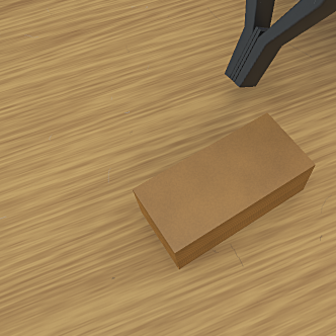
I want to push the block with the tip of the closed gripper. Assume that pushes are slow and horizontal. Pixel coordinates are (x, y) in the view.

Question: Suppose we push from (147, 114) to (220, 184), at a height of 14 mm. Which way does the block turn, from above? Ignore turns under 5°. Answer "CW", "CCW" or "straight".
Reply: straight
